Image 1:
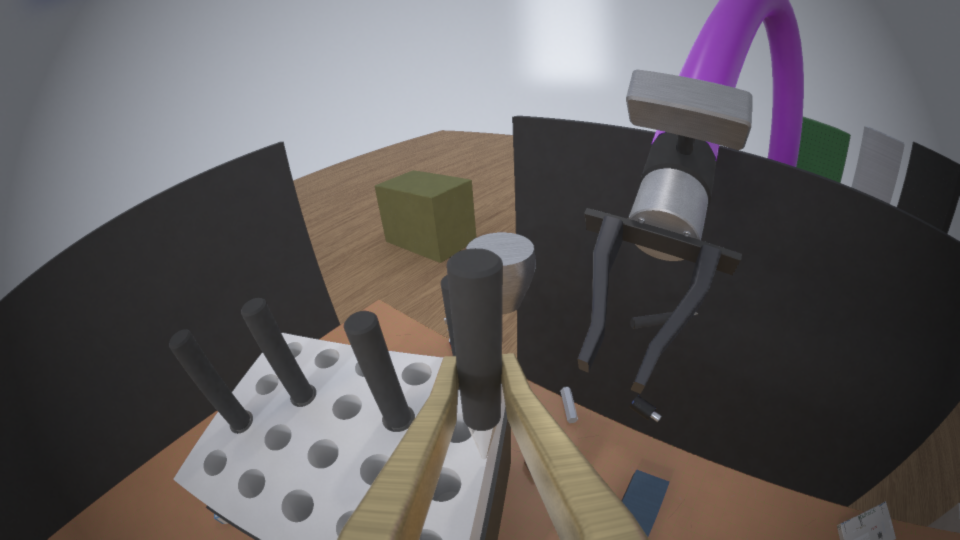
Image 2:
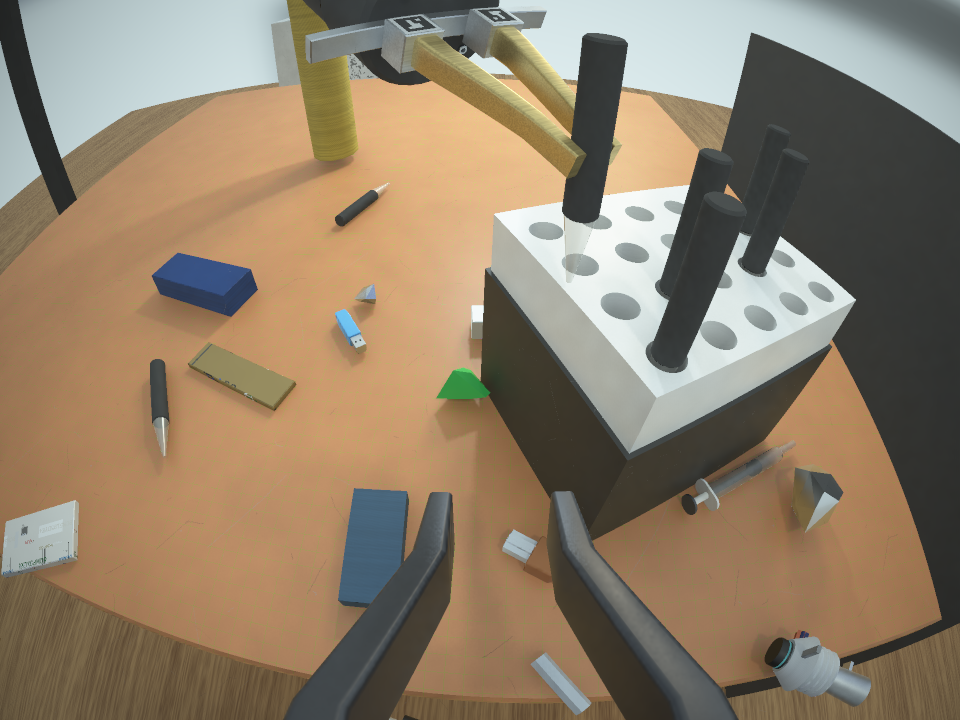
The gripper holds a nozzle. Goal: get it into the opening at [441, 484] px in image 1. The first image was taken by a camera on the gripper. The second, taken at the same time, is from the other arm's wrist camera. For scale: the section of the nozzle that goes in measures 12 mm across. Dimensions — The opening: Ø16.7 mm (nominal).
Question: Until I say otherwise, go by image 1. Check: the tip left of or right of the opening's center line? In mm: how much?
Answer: right, 20.3 mm
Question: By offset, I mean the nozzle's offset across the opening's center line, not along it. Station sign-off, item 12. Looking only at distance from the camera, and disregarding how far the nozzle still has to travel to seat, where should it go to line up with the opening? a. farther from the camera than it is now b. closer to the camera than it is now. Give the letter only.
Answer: b
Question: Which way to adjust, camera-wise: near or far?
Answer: Near.
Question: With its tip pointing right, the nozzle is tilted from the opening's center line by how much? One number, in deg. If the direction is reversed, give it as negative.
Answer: -2
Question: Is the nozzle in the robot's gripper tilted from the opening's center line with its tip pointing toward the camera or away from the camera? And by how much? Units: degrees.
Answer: toward, 1°
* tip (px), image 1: (483, 456)
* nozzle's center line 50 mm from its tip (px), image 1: (480, 383)
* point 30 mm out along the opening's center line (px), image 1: (428, 453)
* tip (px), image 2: (568, 281)
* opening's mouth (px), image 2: (580, 264)
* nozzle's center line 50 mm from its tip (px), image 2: (587, 167)
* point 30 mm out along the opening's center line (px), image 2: (591, 204)
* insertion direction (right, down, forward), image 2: [-0.03, 0.68, 0.73]
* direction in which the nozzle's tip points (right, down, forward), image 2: [-0.02, 0.65, 0.76]
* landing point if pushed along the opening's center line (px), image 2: (567, 291)
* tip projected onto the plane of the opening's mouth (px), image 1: (484, 461)
